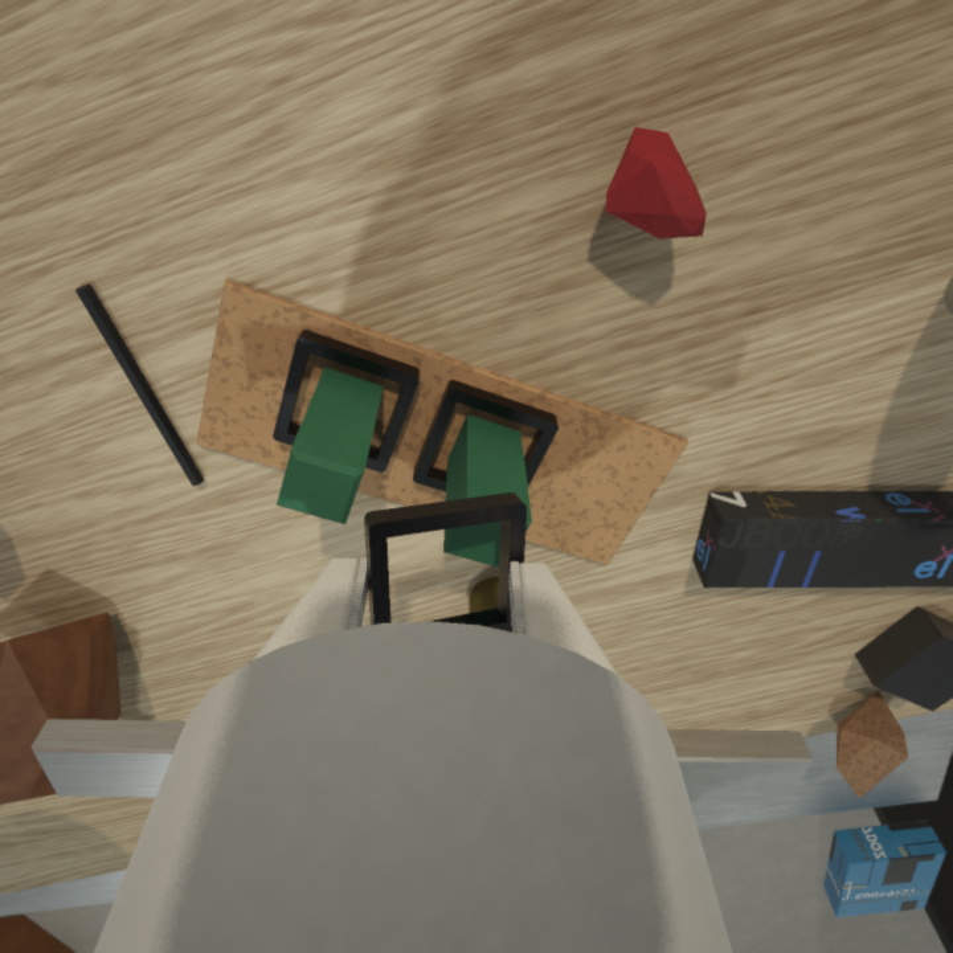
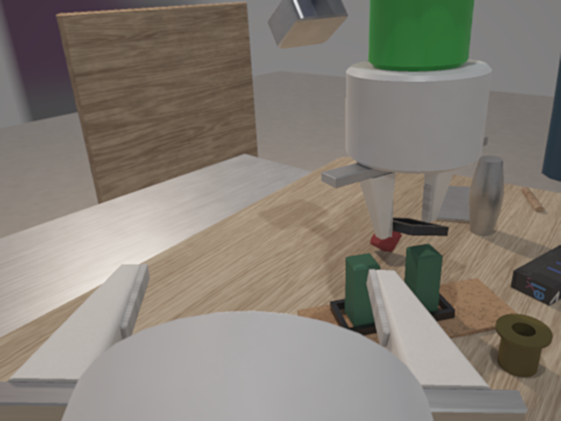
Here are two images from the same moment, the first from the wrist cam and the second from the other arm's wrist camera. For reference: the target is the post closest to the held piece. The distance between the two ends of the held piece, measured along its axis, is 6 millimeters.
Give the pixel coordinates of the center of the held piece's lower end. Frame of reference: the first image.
(443, 568)
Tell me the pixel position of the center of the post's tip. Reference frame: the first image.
(487, 540)
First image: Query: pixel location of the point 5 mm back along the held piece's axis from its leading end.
(449, 580)
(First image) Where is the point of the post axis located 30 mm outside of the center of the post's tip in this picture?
(490, 630)
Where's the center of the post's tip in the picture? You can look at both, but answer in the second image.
(424, 249)
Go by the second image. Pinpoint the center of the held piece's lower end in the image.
(409, 230)
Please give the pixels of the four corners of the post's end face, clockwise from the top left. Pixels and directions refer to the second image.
(409, 246), (429, 243), (440, 253), (419, 256)
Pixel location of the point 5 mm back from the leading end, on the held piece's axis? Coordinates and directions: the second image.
(410, 223)
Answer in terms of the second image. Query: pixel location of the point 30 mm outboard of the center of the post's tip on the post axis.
(427, 208)
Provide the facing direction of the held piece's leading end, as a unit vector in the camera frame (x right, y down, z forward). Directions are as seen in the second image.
[-0.12, 0.99, 0.10]
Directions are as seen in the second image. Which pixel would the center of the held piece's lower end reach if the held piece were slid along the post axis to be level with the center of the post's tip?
(407, 251)
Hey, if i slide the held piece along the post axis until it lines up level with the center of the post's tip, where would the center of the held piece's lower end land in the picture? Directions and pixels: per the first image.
(445, 525)
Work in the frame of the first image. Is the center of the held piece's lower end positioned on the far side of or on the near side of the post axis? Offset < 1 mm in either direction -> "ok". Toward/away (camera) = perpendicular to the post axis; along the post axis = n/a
near side
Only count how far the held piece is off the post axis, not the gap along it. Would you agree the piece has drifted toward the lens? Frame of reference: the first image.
Yes
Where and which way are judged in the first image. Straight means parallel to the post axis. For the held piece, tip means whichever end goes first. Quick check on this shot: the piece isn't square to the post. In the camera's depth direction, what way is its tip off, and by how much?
Away from the camera, 10°
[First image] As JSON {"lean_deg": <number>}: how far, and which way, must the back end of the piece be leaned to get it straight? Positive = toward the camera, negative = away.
{"lean_deg": -10}
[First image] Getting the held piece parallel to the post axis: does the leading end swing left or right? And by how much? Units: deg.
right, 18 degrees
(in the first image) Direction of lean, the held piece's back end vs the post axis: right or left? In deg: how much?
right, 18 degrees
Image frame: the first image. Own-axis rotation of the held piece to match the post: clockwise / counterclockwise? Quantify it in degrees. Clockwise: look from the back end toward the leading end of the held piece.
clockwise, 18 degrees
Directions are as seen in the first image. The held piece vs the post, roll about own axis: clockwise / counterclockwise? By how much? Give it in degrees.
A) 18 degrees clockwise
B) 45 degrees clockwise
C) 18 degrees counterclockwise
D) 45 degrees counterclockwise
C
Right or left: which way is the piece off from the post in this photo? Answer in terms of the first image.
It's off to the left.
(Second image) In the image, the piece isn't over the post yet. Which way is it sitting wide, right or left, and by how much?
Left, 11 mm
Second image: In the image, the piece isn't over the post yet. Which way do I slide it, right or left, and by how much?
Right, 11 mm
